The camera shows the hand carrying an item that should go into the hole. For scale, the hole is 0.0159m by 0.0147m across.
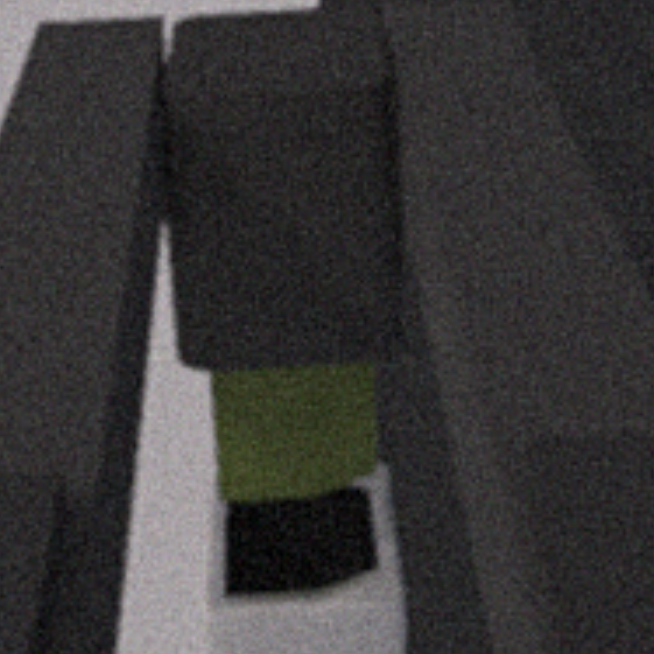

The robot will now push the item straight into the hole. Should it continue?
Yes. It's lined up and straight, so guide it straight in.
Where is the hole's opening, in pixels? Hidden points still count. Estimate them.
[299, 532]
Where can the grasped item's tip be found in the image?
[296, 441]
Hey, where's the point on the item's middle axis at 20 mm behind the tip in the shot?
[286, 257]
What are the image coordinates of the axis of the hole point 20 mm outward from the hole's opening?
[291, 355]
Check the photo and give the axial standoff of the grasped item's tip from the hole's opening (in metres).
0.0105
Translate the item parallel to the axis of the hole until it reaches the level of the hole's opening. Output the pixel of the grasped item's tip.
[300, 532]
